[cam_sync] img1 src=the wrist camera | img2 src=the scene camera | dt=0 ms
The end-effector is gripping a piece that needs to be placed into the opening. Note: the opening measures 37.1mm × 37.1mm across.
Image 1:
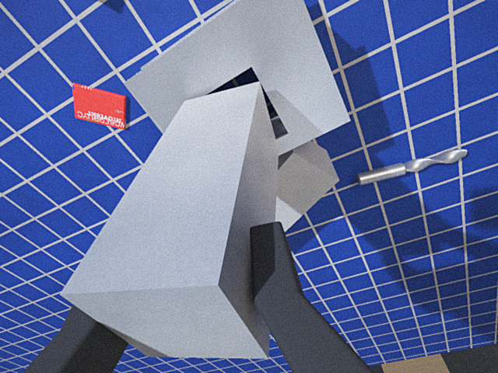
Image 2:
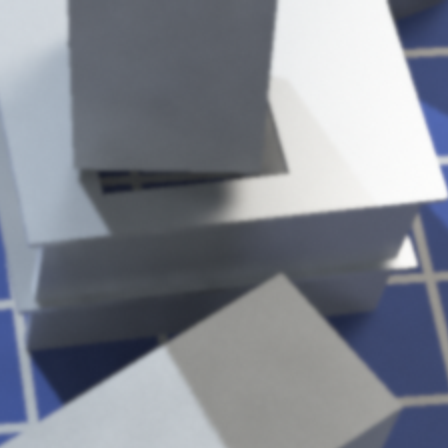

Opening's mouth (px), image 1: (237, 121)
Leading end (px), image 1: (233, 126)
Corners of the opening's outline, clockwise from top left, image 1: (184, 108), (251, 66), (288, 133), (226, 164)
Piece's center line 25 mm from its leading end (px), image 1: (224, 156)
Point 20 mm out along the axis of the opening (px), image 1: (236, 140)
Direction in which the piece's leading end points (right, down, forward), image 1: [0.11, -0.66, 0.74]
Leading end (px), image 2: (169, 94)
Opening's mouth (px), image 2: (176, 107)
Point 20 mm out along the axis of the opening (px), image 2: (192, 42)
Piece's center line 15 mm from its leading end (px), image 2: (171, 47)
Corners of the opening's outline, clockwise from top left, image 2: (67, 42), (247, 23), (290, 174), (102, 194)
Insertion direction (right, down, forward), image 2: [-0.02, 0.45, 0.89]
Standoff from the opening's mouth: 4 mm
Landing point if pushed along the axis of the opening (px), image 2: (166, 107)
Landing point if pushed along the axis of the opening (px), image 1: (234, 122)
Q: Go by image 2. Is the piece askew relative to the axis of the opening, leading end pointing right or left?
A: Right
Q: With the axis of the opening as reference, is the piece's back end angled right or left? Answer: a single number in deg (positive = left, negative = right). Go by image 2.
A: 7
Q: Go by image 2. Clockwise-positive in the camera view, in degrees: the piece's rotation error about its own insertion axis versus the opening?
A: 14°
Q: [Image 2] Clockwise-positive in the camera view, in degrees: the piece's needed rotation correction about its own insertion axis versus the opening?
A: -14°
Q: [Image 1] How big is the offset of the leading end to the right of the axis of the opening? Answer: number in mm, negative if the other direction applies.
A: -2
